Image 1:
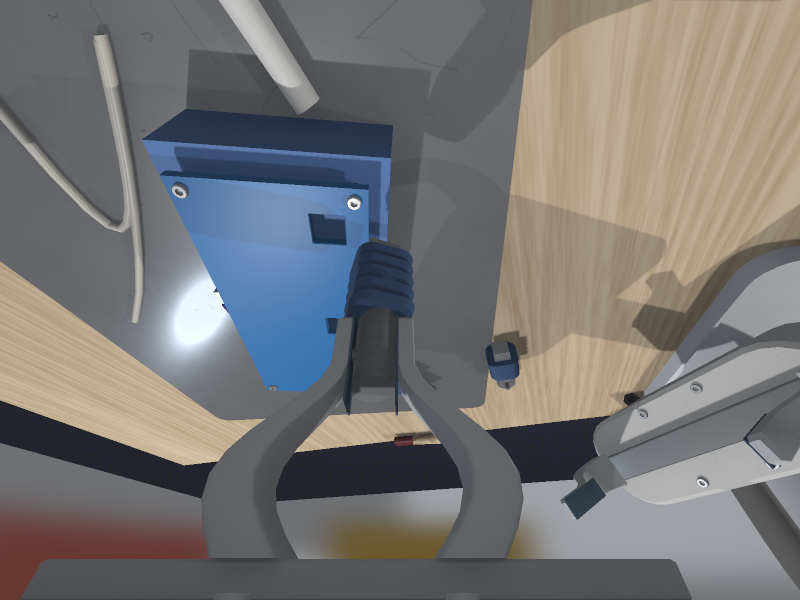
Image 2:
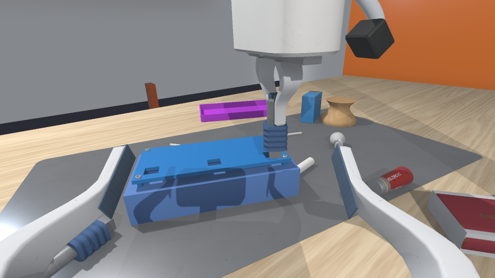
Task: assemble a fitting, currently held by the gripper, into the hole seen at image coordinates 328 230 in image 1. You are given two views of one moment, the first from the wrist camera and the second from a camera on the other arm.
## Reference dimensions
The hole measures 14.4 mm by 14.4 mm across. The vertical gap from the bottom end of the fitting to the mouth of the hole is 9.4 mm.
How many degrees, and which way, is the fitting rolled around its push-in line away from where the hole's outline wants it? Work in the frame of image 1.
15.4° clockwise.
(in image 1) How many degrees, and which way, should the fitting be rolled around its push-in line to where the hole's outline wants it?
15.4° counterclockwise.
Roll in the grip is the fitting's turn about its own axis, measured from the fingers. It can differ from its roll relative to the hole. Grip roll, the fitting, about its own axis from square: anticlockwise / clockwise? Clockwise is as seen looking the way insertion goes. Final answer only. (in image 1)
clockwise
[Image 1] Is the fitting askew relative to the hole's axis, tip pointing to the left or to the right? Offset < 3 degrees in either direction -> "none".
none
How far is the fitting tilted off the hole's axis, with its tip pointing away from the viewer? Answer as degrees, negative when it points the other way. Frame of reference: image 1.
-0.9
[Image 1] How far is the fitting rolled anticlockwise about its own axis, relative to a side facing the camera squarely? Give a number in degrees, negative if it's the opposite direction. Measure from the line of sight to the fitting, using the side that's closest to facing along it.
-14.2
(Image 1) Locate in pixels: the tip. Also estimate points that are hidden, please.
(381, 252)
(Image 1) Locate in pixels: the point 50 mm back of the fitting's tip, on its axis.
(375, 355)
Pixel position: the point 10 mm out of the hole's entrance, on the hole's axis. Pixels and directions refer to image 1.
(324, 244)
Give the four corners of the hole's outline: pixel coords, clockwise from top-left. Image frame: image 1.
(308, 214), (344, 216), (346, 245), (313, 242)
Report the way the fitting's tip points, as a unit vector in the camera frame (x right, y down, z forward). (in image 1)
[0.00, -0.75, 0.66]
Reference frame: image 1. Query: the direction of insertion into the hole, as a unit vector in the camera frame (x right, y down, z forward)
[0.01, -0.74, 0.67]
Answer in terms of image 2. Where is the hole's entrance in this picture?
(270, 154)
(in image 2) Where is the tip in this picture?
(274, 155)
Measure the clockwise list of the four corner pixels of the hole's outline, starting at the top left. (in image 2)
(262, 152), (273, 150), (278, 156), (266, 157)
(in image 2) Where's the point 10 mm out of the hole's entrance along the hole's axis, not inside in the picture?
(270, 146)
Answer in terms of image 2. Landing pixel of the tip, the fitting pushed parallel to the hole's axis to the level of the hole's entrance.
(274, 163)
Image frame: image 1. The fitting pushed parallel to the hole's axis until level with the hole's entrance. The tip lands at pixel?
(382, 238)
